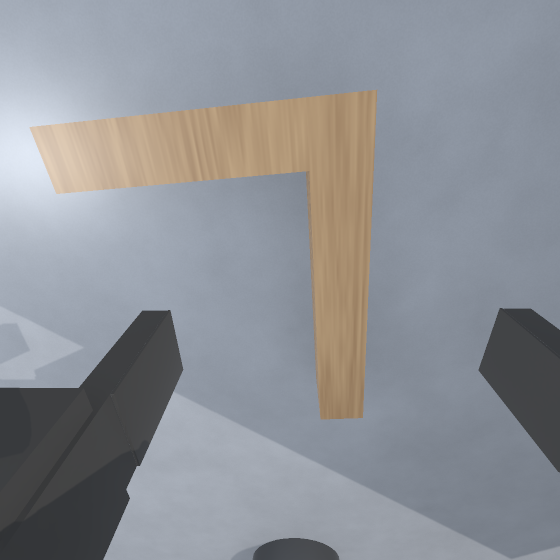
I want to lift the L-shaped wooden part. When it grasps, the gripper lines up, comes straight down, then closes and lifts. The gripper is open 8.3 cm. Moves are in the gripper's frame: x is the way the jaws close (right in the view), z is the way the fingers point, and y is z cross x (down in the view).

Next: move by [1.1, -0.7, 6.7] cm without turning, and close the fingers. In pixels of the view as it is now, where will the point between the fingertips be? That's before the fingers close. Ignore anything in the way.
[337, 237]

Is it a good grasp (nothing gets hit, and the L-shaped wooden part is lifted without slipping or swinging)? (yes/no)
yes

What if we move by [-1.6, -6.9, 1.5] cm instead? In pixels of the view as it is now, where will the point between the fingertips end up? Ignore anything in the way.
[259, 34]

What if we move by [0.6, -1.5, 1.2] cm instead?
[348, 273]

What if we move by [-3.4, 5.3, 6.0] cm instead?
[247, 352]

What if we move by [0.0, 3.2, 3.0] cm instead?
[317, 357]
